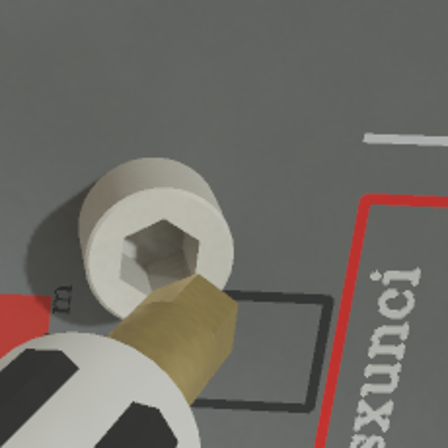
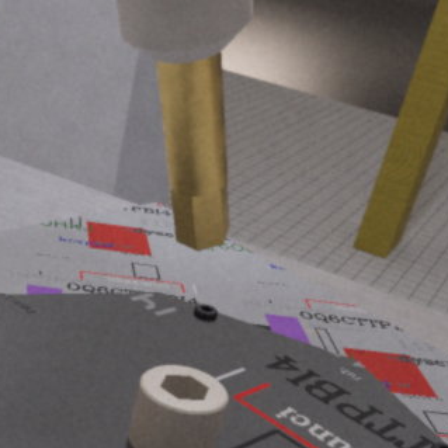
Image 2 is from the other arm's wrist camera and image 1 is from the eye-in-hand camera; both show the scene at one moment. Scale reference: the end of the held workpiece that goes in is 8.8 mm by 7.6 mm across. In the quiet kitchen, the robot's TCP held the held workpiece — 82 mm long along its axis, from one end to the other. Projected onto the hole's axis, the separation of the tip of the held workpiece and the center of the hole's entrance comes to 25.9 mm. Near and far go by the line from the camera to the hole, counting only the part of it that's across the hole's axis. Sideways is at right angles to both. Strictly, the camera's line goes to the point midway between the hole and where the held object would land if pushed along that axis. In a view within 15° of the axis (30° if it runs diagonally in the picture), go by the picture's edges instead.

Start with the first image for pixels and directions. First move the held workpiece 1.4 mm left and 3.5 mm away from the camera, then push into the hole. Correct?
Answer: No. Tilt the held workpiece's tail end 18° right and 12° away from the camera, pivoting on its tip. Then make that move, and slide it straight in.
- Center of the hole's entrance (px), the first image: [159, 259]
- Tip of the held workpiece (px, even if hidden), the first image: [193, 318]
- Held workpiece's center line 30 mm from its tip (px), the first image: [95, 431]
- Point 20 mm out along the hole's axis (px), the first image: [182, 332]
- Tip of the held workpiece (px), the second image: [203, 237]
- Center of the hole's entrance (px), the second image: [184, 387]
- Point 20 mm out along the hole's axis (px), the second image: [212, 281]
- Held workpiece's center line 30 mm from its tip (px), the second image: [187, 47]
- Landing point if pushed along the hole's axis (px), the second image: [168, 377]
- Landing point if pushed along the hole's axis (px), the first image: [162, 225]
